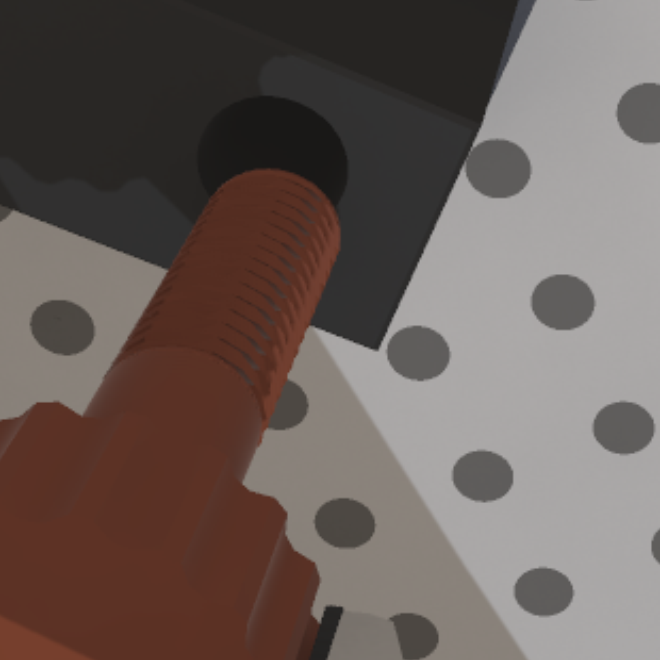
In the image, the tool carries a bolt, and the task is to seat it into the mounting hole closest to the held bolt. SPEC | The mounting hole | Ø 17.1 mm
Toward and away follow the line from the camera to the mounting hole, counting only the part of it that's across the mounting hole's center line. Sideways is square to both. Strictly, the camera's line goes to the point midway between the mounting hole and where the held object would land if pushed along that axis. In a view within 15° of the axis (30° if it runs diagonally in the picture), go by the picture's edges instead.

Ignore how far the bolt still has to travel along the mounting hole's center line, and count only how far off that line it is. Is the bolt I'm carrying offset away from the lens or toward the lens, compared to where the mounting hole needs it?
It's offset away from the lens.

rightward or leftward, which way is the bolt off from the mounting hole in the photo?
rightward
